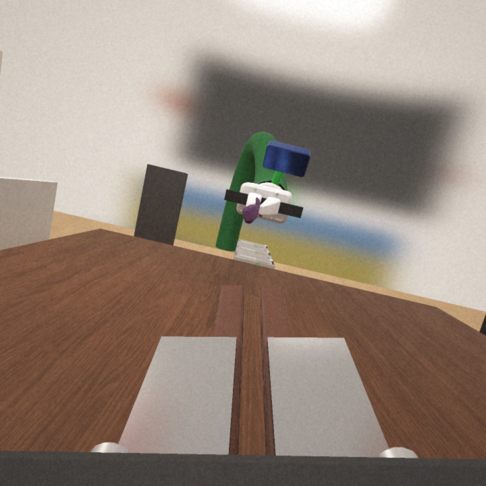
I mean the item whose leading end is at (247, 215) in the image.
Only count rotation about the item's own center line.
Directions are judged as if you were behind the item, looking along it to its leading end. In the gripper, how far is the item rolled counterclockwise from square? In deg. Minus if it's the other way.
-27

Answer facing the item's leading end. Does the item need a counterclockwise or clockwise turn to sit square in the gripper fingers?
clockwise

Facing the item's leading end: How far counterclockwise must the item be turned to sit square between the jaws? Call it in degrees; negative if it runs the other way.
-27
